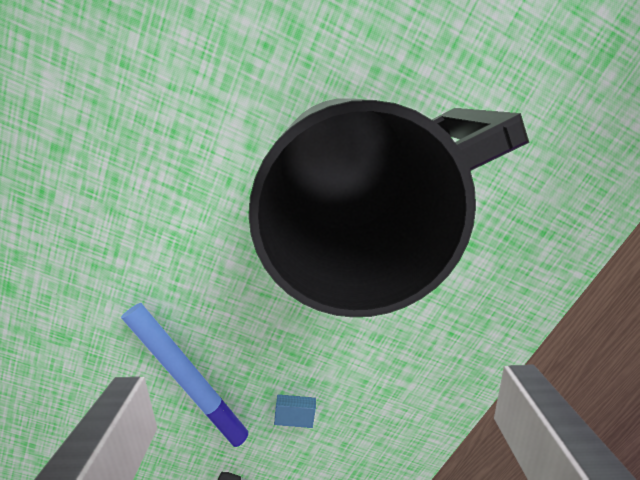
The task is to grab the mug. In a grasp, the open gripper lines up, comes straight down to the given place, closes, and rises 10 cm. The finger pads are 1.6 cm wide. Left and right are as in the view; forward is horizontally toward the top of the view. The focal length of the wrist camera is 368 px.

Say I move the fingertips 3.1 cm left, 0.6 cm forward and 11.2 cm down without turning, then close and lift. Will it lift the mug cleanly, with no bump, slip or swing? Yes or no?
Yes

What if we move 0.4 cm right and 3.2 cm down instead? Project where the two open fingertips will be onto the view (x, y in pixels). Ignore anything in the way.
(207, 323) and (464, 315)

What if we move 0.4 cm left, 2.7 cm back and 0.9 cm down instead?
(165, 451) and (451, 442)
